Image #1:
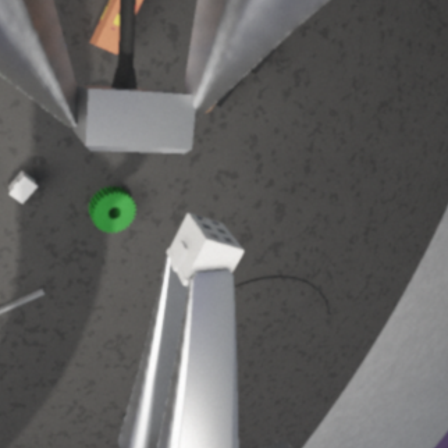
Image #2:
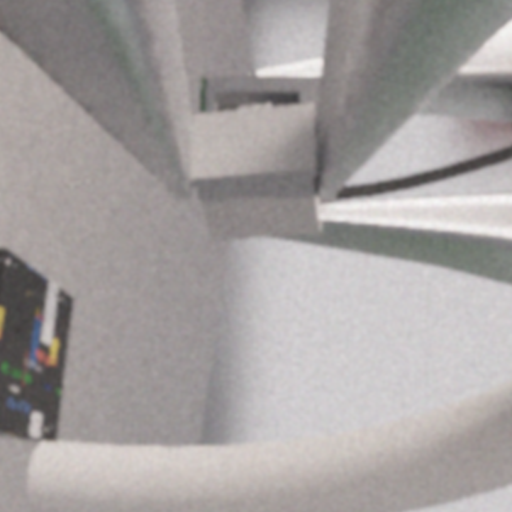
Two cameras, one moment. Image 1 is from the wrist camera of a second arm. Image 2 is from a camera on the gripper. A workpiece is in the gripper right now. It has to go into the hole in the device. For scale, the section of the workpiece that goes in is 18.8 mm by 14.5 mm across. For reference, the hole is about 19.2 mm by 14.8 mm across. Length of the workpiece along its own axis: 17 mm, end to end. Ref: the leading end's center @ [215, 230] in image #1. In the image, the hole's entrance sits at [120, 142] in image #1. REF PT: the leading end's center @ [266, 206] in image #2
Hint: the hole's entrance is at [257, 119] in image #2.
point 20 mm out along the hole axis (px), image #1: [116, 207]
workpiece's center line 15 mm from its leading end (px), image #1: [195, 268]
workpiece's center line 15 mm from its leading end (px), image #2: [254, 147]
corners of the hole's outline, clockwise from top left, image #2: [215, 92], [299, 91], [301, 148], [214, 149]
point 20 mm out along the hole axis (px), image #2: [257, 72]
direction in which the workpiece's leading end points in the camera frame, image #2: [0.16, 0.51, 0.85]
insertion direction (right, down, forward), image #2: [0.02, 0.24, 0.97]
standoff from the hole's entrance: 28 mm
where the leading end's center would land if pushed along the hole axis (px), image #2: [265, 257]
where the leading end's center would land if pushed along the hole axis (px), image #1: [225, 147]
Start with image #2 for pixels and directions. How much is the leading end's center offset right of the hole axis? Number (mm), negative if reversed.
2
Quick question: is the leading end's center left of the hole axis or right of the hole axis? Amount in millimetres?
right, 2 mm
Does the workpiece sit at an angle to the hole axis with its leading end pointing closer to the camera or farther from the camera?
closer
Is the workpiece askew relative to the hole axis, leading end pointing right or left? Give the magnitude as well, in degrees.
right, 9°
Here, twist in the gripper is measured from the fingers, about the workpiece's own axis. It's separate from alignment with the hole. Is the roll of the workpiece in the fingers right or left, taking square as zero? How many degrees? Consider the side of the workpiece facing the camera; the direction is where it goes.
left, 2°
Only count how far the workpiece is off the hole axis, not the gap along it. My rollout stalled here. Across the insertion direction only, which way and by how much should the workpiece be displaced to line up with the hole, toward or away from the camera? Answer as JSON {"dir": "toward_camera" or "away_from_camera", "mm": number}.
{"dir": "away_from_camera", "mm": 33}
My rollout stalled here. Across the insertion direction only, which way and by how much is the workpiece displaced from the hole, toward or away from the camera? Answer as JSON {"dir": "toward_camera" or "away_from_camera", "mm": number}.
{"dir": "toward_camera", "mm": 33}
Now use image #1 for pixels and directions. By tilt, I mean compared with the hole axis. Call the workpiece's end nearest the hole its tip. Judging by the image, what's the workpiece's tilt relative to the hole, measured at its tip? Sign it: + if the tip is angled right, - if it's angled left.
19°
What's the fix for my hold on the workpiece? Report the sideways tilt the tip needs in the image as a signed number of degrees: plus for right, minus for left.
-19°
